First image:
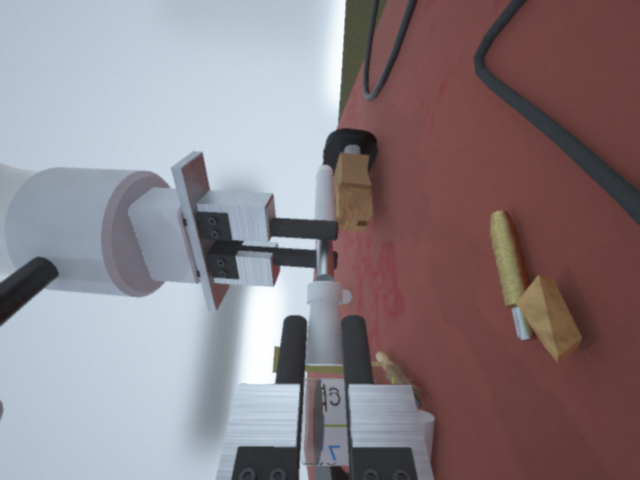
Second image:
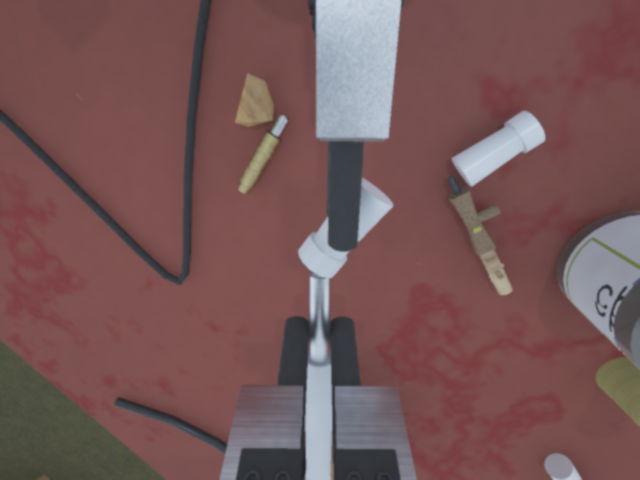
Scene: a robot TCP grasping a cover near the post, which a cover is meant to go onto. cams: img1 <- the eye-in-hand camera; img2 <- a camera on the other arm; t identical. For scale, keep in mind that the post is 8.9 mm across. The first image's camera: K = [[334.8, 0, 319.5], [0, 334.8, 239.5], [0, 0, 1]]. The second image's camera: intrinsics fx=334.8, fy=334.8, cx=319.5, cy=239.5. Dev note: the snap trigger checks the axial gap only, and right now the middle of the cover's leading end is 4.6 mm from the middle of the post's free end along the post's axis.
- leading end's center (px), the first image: [324, 285]
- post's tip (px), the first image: [324, 281]
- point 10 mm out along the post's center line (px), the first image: [324, 295]
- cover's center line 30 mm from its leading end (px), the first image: [324, 353]
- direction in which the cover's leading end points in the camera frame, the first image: [0.01, -0.92, 0.38]
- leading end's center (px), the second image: [316, 262]
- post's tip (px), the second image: [320, 272]
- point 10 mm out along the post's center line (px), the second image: [320, 249]
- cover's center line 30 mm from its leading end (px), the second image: [366, 200]
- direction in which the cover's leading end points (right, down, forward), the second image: [-0.57, 0.73, 0.37]
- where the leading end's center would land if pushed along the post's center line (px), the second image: [316, 273]
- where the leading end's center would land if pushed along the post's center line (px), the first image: [324, 279]
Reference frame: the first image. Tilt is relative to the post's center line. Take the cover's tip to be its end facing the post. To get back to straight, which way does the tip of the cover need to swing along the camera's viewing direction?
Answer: Away from the camera
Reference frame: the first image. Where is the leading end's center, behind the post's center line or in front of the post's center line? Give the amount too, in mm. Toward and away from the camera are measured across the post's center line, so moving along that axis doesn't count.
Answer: in front, 1 mm
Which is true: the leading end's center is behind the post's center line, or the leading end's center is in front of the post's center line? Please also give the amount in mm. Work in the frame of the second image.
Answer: 0 mm
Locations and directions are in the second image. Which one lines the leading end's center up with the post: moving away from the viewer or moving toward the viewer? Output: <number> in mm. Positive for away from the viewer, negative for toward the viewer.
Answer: 0
